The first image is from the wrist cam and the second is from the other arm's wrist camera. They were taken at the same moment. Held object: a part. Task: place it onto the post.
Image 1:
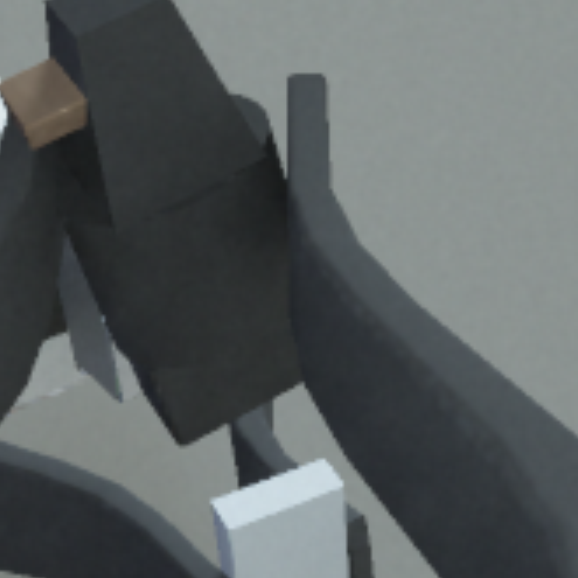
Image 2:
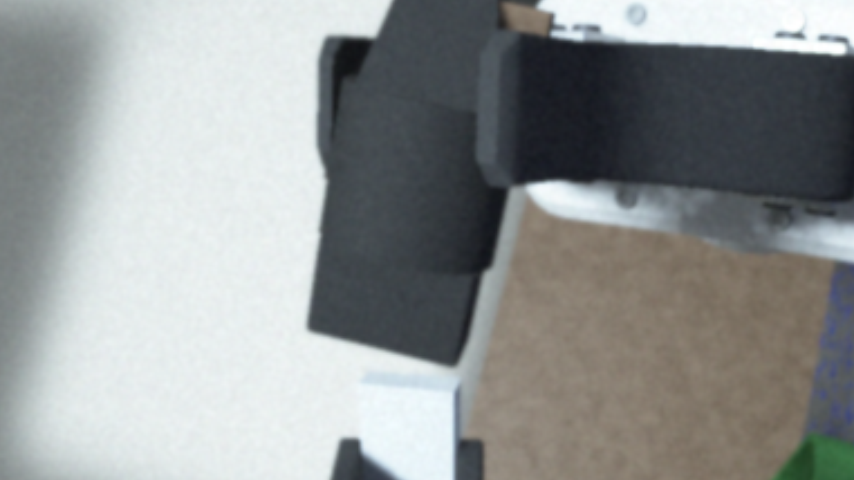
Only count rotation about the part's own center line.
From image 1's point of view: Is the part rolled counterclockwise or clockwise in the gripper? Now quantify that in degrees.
counterclockwise, 28°
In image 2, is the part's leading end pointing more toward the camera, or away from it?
away
